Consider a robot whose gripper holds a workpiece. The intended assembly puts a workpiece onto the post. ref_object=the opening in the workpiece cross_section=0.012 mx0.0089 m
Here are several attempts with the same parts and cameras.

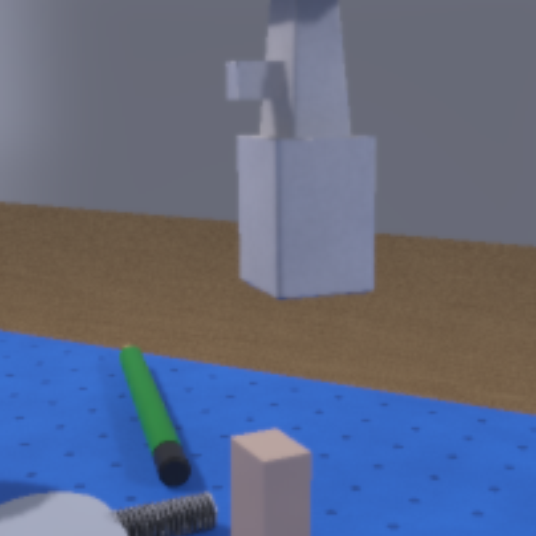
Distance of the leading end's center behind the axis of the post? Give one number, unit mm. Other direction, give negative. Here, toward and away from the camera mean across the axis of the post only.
2.6

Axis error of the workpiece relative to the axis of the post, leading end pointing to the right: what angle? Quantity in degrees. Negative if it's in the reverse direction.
1

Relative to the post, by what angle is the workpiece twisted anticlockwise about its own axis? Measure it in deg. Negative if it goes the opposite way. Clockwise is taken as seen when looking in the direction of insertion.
-9

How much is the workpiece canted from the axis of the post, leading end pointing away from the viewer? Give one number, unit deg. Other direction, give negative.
-2

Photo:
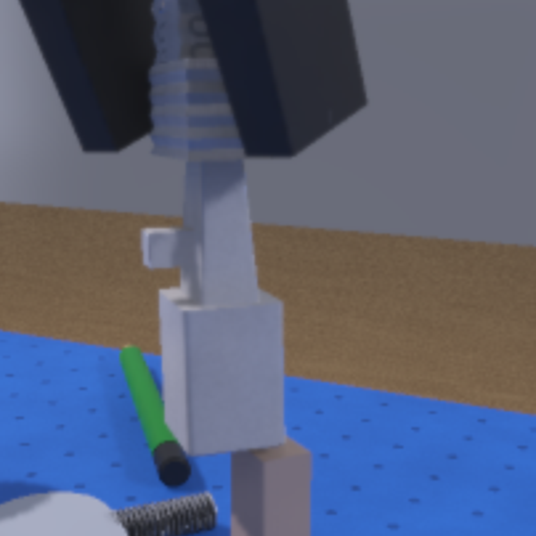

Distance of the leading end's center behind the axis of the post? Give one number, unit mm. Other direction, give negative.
2.3

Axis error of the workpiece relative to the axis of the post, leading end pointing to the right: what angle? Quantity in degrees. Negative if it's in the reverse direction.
1

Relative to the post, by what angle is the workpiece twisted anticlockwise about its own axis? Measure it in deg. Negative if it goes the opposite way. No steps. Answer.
-10

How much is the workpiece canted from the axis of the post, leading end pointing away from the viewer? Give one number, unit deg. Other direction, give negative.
-2

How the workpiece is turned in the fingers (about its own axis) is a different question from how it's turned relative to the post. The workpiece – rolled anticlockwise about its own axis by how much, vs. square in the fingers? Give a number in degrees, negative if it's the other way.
-30

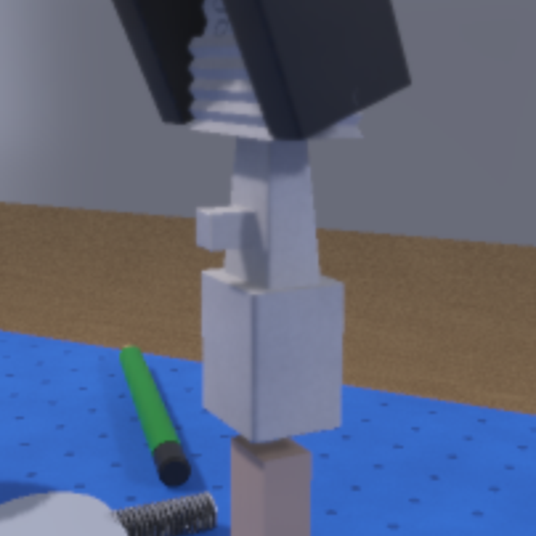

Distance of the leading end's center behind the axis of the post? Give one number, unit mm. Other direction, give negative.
0.0

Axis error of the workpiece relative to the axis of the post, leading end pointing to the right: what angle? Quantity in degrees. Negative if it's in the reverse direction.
0

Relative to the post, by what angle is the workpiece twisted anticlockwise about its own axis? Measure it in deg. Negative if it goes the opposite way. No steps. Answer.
0

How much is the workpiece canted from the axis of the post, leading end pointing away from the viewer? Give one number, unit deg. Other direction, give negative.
0

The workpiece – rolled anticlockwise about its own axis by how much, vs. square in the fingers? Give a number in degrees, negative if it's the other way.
0

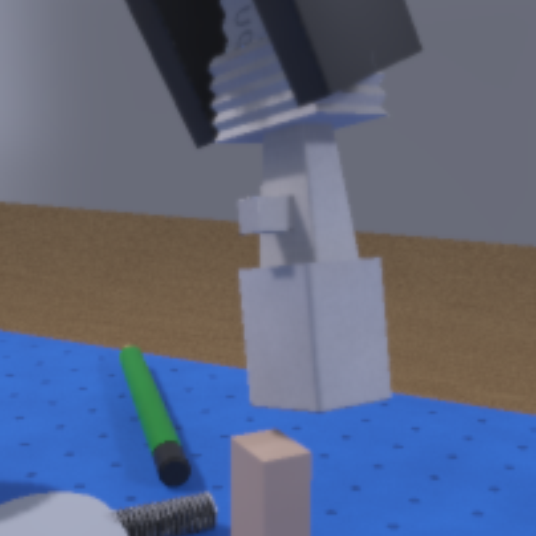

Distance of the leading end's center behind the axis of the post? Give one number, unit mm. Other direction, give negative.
4.7

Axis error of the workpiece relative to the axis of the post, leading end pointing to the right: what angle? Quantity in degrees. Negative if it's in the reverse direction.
5

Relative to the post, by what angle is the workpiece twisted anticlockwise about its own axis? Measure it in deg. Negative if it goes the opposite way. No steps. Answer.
9

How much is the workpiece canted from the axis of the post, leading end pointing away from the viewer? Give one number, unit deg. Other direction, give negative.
-12

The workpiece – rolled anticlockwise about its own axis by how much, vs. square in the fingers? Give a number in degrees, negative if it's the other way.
9

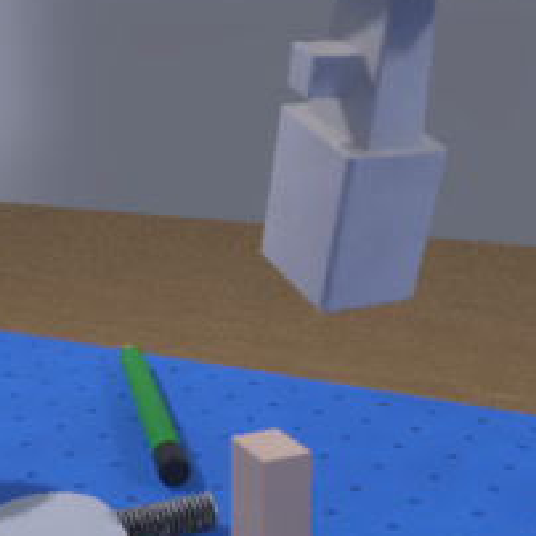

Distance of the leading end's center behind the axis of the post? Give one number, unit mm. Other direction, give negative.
-5.0

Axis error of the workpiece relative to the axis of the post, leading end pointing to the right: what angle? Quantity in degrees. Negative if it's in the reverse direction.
-8

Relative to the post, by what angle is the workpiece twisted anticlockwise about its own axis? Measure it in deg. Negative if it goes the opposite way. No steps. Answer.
1

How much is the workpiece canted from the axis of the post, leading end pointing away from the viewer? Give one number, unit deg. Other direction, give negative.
17
